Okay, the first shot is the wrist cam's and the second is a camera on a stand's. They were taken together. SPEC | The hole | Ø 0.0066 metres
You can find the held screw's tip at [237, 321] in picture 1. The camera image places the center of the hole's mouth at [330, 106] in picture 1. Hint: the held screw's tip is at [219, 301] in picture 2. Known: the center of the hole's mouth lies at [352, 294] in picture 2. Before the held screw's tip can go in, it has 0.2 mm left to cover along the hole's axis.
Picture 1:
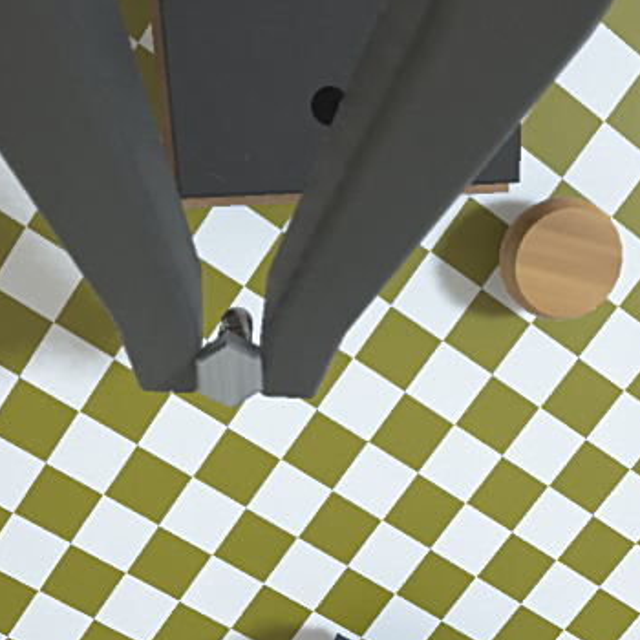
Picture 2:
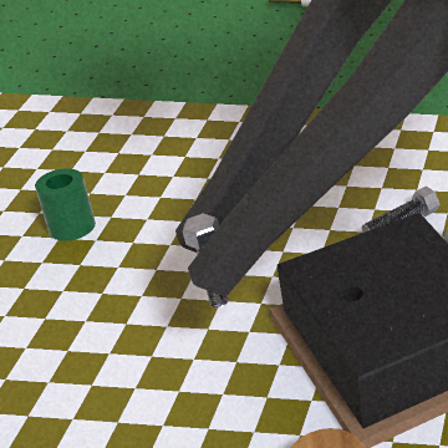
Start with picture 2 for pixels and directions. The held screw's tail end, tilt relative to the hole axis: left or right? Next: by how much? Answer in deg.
2° left
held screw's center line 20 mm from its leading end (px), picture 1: [232, 353]
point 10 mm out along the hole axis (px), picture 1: [335, 105]
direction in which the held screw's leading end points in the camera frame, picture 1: [-0.09, -0.32, 0.94]
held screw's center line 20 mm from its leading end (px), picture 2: [206, 252]
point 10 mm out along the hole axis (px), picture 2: [350, 270]
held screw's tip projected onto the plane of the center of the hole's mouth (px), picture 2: [219, 302]
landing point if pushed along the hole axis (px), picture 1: [237, 321]

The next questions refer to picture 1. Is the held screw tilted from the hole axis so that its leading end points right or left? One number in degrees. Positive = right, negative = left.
+1
